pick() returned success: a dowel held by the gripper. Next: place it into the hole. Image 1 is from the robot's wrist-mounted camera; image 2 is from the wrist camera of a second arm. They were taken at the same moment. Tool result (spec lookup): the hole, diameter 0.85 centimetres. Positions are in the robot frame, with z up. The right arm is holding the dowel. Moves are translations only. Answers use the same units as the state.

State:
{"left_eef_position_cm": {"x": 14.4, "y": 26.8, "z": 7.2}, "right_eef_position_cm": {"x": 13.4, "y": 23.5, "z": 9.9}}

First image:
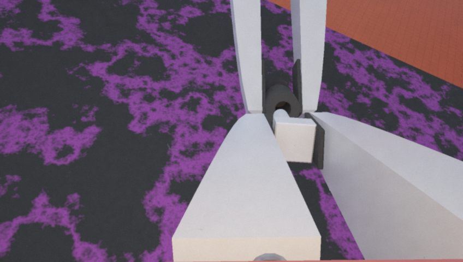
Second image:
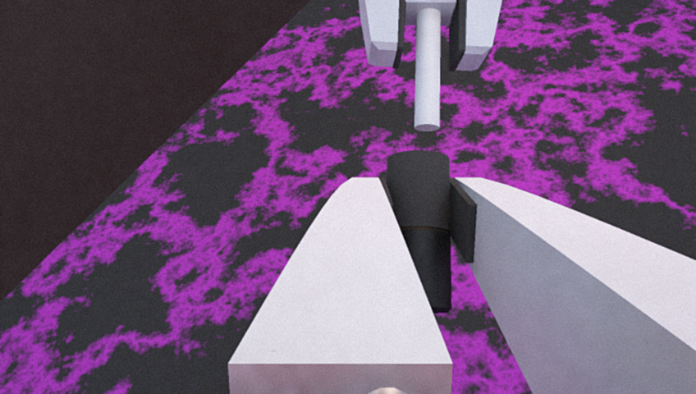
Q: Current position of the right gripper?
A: {"x": 13.4, "y": 23.5, "z": 9.9}

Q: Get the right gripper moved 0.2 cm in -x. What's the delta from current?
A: {"x": -0.2, "y": 0.0, "z": 0.0}
